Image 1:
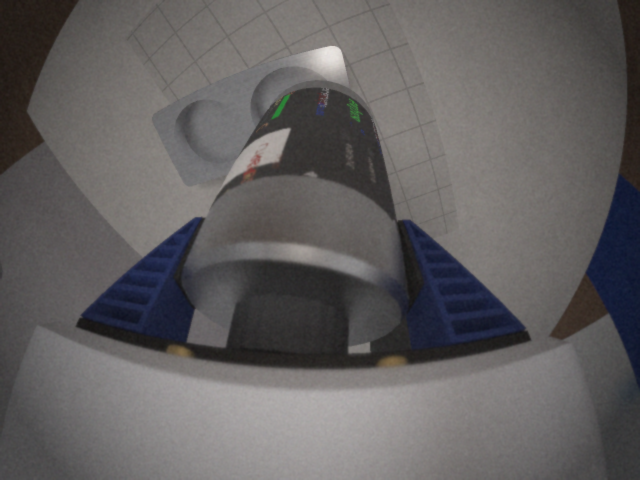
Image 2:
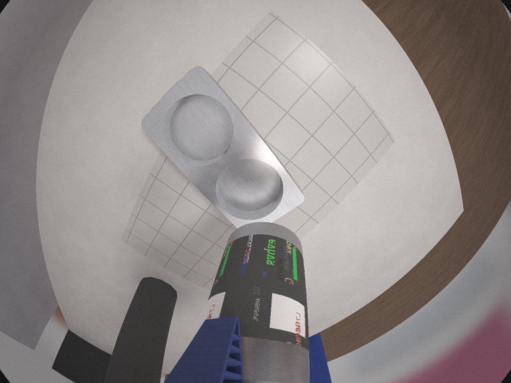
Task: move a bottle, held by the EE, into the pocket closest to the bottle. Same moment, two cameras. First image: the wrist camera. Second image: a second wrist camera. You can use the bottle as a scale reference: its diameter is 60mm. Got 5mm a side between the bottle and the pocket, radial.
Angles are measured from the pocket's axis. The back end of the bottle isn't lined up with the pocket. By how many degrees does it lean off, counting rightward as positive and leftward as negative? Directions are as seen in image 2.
-9°

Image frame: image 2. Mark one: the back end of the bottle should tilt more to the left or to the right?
right

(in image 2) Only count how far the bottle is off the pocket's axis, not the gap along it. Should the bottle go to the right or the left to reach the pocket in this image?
The left

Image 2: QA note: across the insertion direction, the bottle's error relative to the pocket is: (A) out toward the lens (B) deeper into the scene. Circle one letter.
B

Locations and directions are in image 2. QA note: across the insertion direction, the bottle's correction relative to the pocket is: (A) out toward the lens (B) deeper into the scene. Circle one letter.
A
